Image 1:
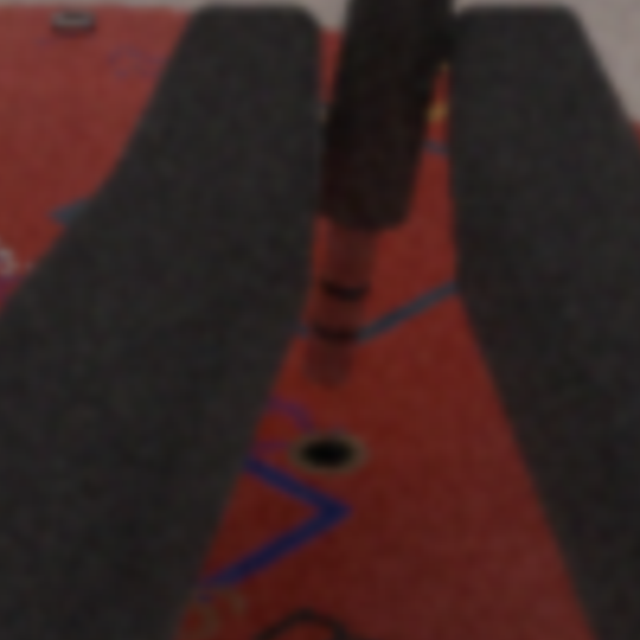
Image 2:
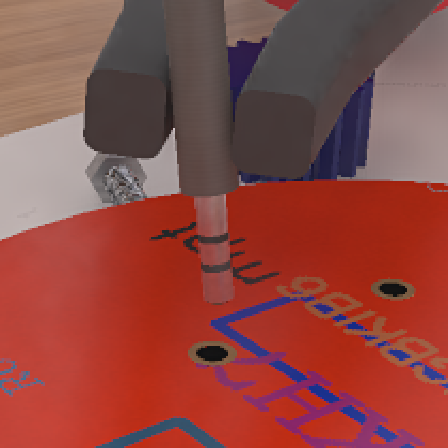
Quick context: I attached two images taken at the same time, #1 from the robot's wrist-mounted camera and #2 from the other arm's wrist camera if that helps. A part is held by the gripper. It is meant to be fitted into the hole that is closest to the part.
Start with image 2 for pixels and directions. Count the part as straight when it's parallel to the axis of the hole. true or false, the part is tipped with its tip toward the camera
true
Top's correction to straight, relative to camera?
6° toward the camera.
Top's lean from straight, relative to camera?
6° away from the camera.
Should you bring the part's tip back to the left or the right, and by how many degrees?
The left, 9°
